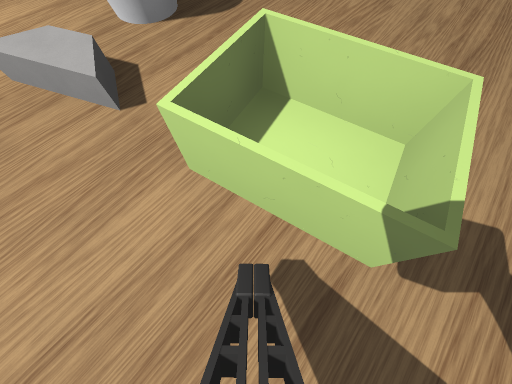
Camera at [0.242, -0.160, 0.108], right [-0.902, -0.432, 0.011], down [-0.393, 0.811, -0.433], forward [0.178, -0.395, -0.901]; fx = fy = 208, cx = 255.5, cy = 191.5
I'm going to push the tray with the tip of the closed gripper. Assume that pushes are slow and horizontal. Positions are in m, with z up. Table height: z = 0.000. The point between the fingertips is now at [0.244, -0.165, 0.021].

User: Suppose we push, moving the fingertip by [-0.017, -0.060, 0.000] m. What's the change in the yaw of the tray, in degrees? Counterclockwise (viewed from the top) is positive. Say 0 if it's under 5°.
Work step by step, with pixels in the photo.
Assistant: The push goes from [253, 274] to [337, 172].
In the photo, it goes mostly up.
The center of mass is at [310, 137].
The push's line passes right of the center of mass.
Pushing up, right of the center of mass, turns it counterclockwise.
Answer: 20
